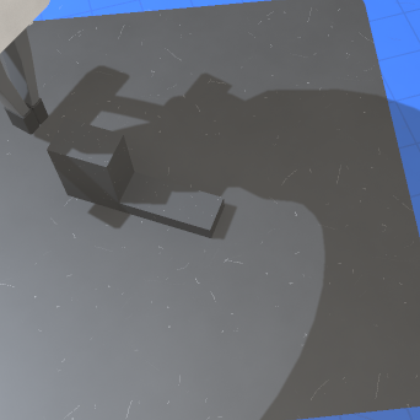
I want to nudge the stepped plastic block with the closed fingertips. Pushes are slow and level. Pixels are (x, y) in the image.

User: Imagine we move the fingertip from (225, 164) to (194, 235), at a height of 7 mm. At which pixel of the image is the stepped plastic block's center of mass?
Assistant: (114, 175)

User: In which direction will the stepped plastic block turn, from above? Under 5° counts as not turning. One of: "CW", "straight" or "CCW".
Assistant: CW
